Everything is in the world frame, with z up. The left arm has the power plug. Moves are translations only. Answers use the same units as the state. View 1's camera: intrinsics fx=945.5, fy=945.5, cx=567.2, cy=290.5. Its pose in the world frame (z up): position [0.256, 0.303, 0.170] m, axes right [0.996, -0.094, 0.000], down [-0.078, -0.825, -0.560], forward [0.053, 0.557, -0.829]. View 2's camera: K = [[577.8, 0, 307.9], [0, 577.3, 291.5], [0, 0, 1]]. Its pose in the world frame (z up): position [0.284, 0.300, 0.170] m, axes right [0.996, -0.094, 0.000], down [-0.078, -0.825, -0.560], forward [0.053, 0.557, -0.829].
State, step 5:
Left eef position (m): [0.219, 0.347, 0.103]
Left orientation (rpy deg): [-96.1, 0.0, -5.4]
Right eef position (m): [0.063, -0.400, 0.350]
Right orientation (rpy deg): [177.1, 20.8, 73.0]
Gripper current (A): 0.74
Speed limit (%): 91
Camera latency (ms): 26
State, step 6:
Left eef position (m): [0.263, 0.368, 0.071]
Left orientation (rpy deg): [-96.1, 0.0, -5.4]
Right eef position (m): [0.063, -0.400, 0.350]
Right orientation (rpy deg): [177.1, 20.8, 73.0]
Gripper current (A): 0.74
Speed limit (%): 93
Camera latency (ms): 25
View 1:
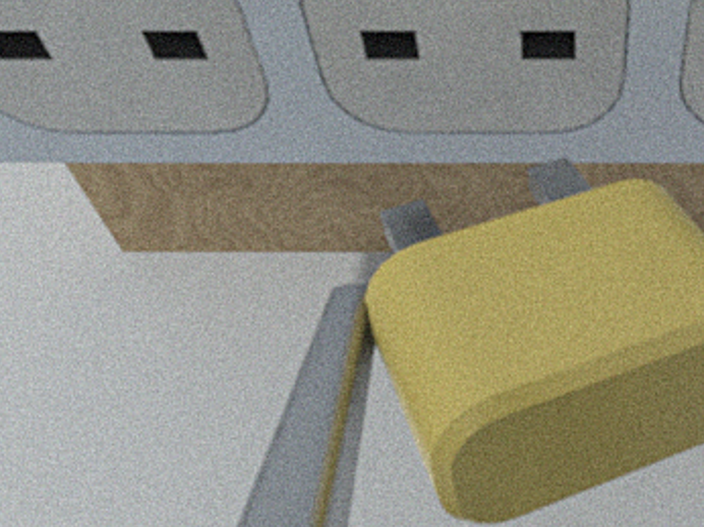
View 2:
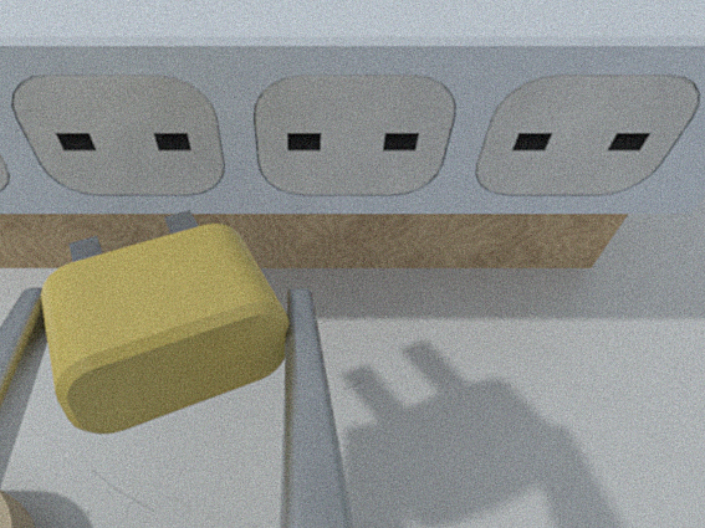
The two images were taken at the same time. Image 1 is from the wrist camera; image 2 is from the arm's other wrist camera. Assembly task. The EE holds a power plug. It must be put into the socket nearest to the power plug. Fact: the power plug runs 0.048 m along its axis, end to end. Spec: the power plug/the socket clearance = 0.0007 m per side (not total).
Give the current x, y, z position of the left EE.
[0.263, 0.368, 0.071]

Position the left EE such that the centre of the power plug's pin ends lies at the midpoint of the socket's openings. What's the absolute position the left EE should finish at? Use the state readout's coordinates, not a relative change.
[0.264, 0.382, 0.086]
